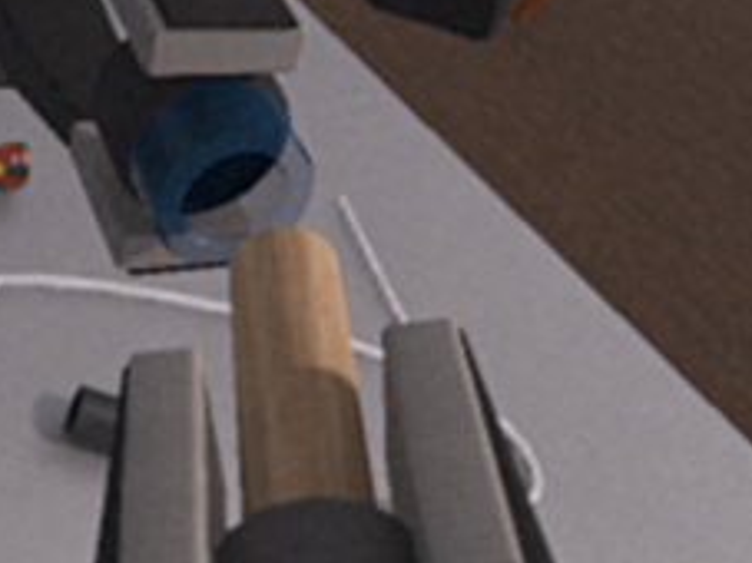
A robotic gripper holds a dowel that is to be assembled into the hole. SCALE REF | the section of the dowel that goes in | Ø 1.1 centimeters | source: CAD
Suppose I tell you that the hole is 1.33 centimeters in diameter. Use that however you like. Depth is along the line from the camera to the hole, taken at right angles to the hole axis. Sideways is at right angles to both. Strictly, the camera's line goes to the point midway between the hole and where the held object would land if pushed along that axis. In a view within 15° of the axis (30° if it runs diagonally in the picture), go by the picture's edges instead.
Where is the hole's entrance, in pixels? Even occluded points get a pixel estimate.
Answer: x=235, y=200
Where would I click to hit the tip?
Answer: x=282, y=270
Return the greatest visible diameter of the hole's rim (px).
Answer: 114 px
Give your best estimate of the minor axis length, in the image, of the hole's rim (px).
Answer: 81 px
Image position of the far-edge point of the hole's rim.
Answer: x=253, y=234
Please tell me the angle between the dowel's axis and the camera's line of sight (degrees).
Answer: 39°
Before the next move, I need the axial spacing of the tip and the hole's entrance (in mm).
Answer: 19 mm
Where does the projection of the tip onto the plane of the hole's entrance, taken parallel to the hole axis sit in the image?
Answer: x=220, y=157
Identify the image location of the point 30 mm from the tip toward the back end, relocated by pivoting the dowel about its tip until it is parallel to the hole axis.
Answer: x=411, y=508
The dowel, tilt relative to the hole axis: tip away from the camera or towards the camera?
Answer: away
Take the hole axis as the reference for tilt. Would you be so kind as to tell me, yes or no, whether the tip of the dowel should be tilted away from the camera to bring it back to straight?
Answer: No
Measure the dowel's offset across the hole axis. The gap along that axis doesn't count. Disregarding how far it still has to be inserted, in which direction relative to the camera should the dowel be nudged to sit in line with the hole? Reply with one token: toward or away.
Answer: away
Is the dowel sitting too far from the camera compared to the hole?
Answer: No
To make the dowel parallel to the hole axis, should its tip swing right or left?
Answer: left
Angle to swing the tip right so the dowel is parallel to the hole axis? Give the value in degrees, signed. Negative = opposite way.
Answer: -14
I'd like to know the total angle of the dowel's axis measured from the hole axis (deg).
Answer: 18°
